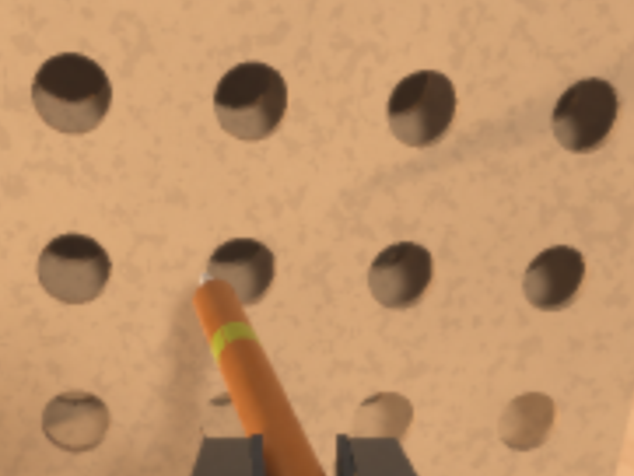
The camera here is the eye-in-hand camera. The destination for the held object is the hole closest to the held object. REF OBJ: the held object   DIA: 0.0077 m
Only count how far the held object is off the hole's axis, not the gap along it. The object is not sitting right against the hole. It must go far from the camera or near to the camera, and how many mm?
Far from the camera, by 5.7 mm.

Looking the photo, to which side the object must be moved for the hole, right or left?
Right

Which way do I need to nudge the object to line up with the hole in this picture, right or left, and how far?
Right, 7.0 mm

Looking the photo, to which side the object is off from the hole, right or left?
Left

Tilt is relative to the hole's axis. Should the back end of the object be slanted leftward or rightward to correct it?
It should be slanted leftward.

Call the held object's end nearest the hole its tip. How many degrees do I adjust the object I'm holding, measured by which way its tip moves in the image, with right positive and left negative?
3°

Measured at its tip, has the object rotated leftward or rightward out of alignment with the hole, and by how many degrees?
Leftward, 3°
